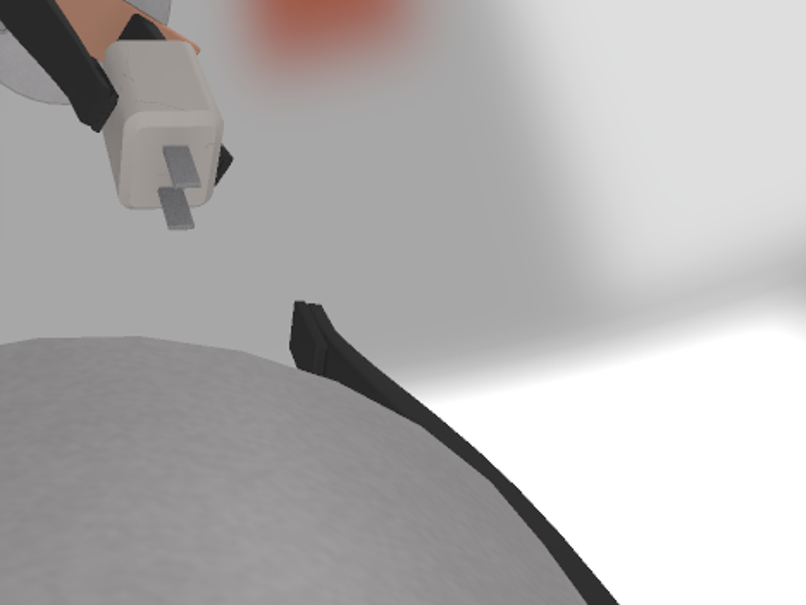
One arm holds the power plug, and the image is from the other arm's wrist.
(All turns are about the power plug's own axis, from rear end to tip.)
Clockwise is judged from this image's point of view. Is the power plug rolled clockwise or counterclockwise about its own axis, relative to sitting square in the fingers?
Counterclockwise

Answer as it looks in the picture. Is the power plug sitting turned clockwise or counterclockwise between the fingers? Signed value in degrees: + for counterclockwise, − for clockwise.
31

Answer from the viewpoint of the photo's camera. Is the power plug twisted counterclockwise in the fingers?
Yes

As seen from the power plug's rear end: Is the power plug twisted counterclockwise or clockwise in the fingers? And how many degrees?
Clockwise, 31°
